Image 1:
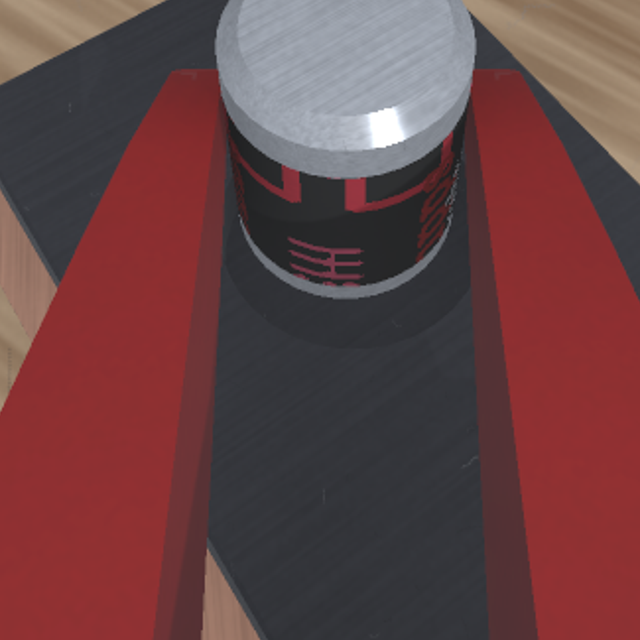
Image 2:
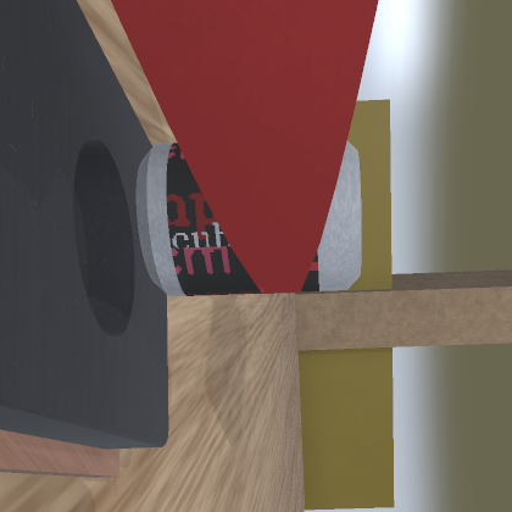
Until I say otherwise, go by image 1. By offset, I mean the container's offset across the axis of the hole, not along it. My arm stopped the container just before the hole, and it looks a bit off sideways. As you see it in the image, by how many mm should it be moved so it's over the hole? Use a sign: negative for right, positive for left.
-0.8 mm
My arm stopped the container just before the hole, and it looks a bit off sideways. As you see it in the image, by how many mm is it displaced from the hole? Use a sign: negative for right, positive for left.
+0.8 mm
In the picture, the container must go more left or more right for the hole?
More right
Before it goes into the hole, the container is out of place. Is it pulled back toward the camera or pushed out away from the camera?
Pulled back
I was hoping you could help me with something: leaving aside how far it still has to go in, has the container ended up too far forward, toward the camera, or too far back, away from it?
forward
